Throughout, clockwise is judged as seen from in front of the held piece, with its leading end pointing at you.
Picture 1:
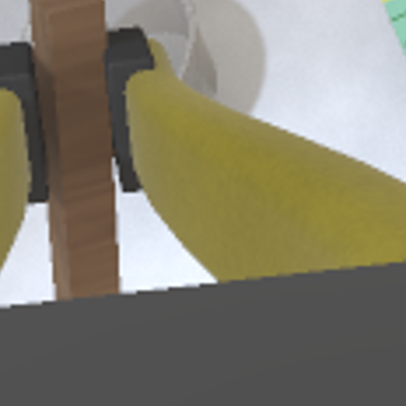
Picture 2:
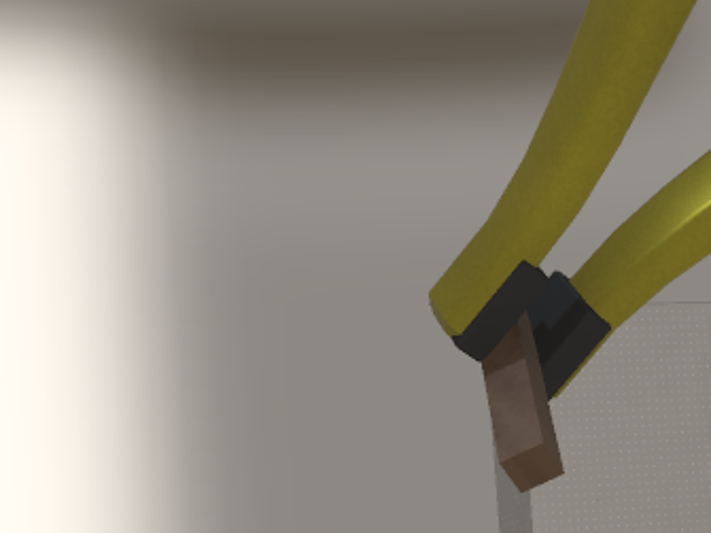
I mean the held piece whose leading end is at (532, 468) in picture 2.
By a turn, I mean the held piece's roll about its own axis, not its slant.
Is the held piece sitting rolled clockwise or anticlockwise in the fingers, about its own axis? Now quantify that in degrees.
Clockwise, 19°

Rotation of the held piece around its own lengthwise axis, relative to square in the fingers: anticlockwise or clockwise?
Clockwise
